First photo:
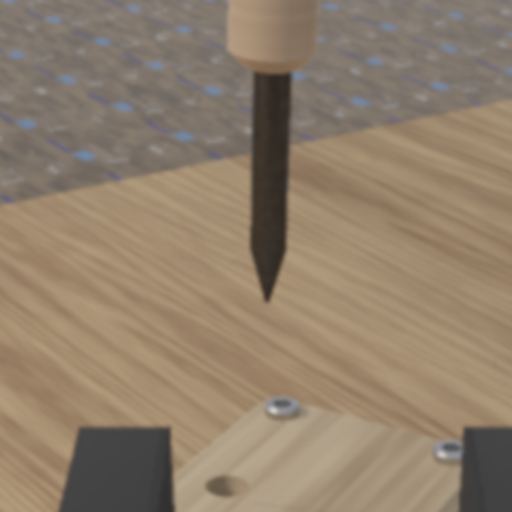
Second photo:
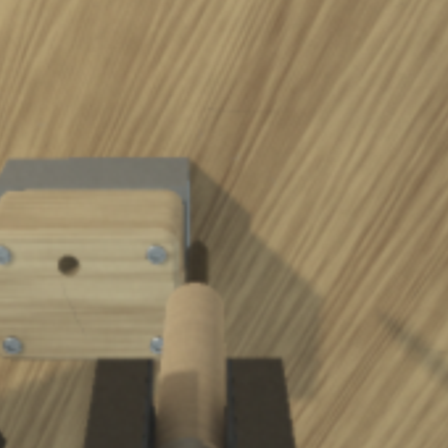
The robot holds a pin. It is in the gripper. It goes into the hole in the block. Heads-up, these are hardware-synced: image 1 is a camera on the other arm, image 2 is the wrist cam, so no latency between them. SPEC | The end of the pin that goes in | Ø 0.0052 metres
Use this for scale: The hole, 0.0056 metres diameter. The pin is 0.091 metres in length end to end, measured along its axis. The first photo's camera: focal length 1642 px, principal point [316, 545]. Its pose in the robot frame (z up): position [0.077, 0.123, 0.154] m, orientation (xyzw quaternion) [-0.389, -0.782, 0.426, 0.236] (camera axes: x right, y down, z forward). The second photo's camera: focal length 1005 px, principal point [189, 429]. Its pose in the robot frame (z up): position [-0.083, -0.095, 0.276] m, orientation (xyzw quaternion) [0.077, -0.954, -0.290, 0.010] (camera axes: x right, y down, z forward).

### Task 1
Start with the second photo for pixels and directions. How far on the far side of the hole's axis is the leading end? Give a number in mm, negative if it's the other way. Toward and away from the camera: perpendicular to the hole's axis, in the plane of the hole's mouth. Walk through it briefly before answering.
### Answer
The second photo: leading end at [198, 239], hole at [68, 265]
The first photo: leading end at [267, 302], hole at [227, 486]
Let g be the gap along the axis, d the offset away from the second photo's camera, and s the offset to the right in the second photo
s ≈ 28.7 mm
In the second photo it looks -14.5 mm out along the axis: 0.43 g + 0.89 d - 0.12 s = -14.5
In the first photo it looks 25.8 mm out along the axis: 0.87 g - 0.32 d + 0.38 s = 25.8
Solving: g = 10.7 mm, d = -17.6 mm
So: -17.6
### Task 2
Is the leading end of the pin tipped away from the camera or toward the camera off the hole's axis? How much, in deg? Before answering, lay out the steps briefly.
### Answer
Leading end at [198, 239]
50 mm back along its center line: [193, 345]
If it were straight, that would be at [193, 346]
The difference has a component of 0.5 px toward the camera
At about 4.73 px/mm, that's 0.5 / 4.73 = 0.1 mm
Its rear end leans asin(0.1 / 50) = 0° that way
So: 0°
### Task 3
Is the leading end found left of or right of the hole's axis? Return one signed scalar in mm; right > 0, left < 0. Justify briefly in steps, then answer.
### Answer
Leading end at [198, 239], hole at [68, 265]
Gap along the axis ≈ 10.8 mm
Pushed straight in, it lands at [198, 221]
Its miss has a component of 120.2 px right
Scale that way ≈ 4.19 px/mm
Offset = 120.2 / 4.19 = 28.7 mm
So: 28.7
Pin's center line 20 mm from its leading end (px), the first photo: [270, 163]
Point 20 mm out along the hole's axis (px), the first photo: [228, 341]
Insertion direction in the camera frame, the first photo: [-0.04, 0.85, 0.53]
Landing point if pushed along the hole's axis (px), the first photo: [265, 371]
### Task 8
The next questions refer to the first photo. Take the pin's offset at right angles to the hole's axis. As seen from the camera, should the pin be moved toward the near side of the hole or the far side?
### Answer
near
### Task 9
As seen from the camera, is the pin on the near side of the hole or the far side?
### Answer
far
